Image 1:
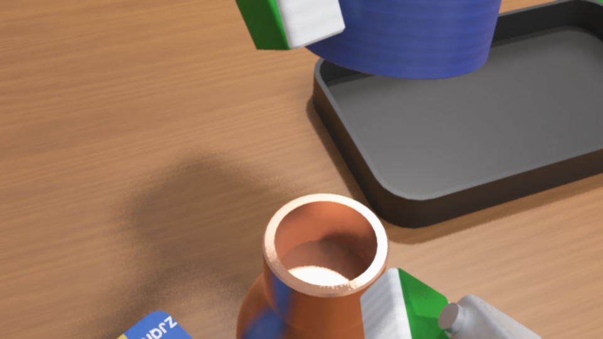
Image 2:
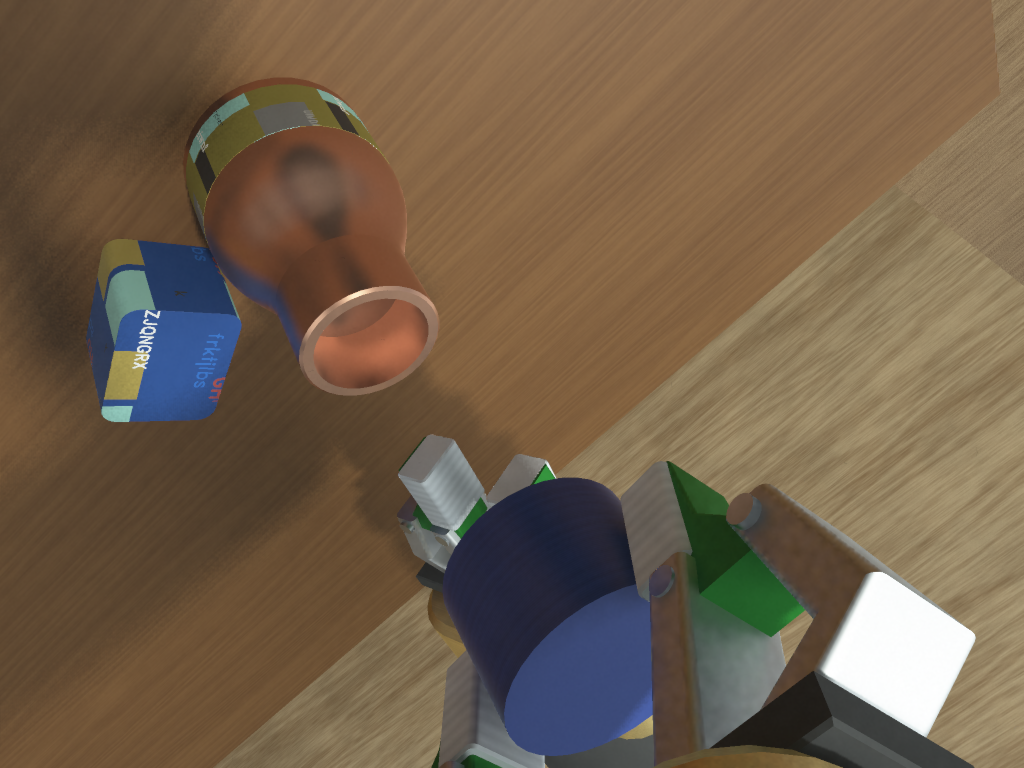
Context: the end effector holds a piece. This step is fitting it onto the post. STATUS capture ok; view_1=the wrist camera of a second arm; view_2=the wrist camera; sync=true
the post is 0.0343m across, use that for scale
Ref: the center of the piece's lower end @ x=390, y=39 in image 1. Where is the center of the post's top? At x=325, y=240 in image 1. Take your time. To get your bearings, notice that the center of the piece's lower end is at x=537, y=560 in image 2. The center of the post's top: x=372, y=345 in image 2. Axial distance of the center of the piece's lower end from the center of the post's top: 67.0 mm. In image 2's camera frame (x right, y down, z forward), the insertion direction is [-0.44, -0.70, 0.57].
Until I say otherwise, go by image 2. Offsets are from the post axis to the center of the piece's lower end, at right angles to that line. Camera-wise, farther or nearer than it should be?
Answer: Nearer
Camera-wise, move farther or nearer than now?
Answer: Farther
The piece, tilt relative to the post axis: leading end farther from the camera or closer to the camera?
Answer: farther
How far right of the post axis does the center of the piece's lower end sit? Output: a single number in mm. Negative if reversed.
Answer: 9.1
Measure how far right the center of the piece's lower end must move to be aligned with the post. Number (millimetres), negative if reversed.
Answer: -9.1
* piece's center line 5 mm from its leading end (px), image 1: x=394, y=15
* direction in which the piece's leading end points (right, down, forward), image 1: [-0.09, 0.85, 0.53]
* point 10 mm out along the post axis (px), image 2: x=387, y=375
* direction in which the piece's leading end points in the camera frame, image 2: [-0.41, -0.49, 0.77]
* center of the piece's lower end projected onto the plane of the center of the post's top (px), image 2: x=406, y=325
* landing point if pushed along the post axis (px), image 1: x=359, y=240
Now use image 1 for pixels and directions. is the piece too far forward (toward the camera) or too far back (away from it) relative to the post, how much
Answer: too far back, 1.5 mm
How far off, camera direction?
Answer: 1.5 mm too far from the camera.
